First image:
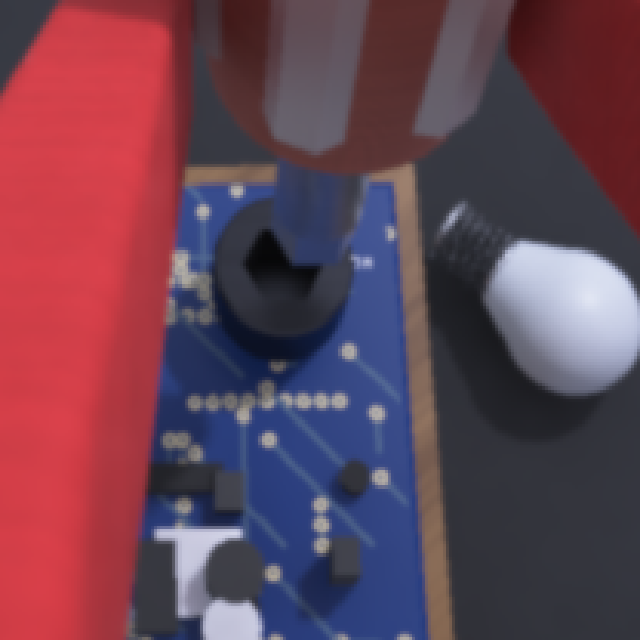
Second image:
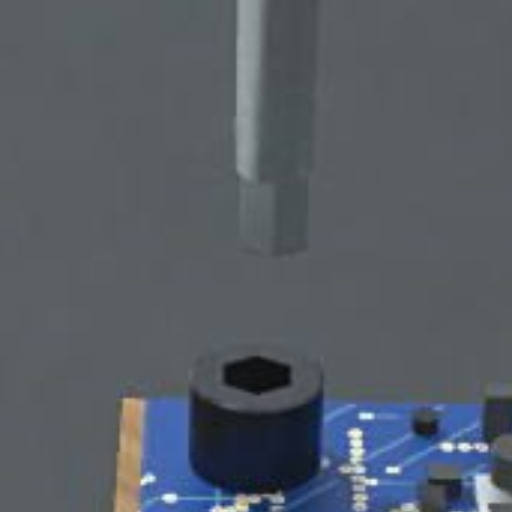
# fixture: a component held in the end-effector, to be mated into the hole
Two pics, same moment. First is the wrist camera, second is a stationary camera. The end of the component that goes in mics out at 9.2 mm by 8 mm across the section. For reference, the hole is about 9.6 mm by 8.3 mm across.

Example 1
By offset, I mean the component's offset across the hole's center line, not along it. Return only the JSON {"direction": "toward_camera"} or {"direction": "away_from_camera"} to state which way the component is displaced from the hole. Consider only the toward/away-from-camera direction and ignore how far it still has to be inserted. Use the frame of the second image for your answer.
{"direction": "away_from_camera"}
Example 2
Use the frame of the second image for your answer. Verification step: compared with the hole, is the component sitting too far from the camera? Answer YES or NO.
YES
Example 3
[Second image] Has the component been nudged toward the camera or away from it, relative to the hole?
Away from it
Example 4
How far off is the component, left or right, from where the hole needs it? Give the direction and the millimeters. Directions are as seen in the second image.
1.4 mm right
